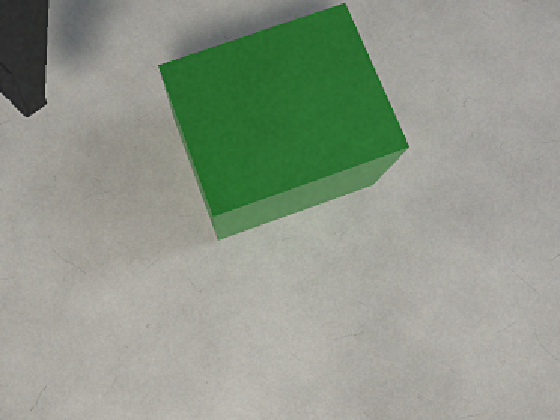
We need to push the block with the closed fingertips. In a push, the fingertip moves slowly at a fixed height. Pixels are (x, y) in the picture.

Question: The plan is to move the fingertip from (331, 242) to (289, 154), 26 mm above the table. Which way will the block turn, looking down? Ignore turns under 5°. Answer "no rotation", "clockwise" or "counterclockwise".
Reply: no rotation
